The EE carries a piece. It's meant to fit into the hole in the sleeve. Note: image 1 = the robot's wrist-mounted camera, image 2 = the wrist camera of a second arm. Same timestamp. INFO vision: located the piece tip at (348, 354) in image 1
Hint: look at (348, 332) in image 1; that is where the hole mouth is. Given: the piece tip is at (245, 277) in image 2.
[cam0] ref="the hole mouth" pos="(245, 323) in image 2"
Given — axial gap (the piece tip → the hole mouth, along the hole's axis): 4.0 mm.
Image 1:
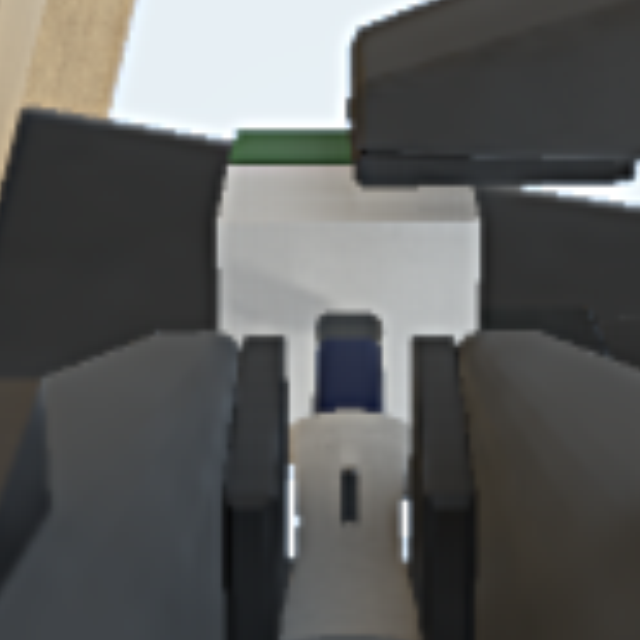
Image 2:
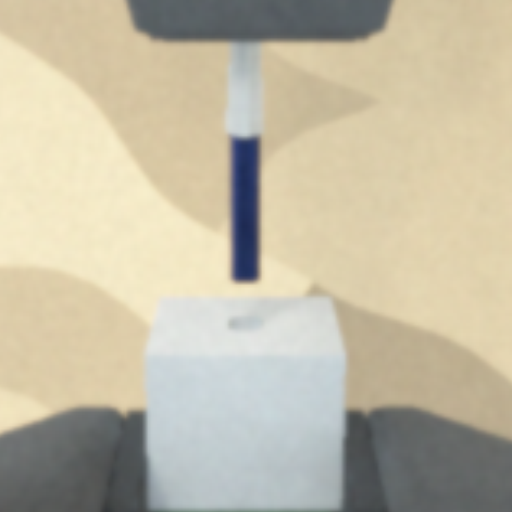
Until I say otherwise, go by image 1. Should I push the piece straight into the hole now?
Yes. It's lined up and straight, so slide it straight in.
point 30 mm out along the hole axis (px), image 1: (349, 545)
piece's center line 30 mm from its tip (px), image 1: (349, 583)
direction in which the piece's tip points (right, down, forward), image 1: [0.00, -0.33, 0.94]
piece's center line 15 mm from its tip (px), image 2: (245, 94)
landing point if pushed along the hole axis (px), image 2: (245, 323)
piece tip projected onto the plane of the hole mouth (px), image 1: (348, 332)
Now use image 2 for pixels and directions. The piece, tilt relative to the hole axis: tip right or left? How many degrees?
0°
